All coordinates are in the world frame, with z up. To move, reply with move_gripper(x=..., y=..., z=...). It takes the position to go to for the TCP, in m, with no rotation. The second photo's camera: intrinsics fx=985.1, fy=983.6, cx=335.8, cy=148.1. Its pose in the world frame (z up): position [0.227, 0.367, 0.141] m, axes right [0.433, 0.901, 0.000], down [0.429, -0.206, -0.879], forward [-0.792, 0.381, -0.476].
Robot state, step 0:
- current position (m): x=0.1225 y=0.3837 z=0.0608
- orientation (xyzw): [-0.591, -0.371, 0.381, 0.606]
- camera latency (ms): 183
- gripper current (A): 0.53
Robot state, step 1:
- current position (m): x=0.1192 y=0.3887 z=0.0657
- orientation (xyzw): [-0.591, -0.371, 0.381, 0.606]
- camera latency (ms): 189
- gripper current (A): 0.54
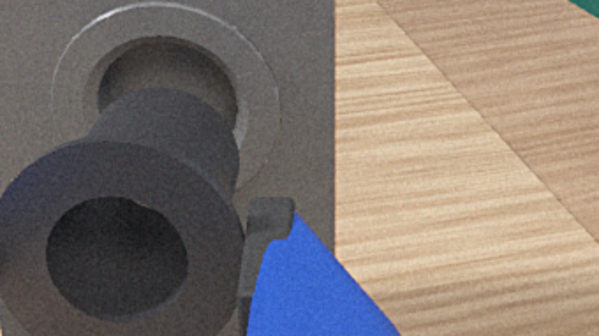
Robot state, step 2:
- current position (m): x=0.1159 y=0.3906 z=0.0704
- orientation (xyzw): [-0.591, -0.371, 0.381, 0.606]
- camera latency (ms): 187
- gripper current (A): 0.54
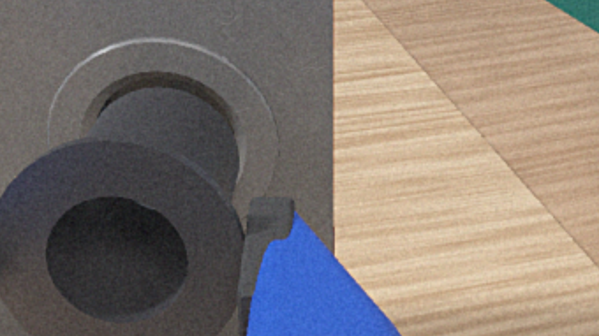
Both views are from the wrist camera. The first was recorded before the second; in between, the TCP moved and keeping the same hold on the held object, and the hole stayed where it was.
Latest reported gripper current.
0.54 A
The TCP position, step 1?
x=0.1192 y=0.3887 z=0.0657
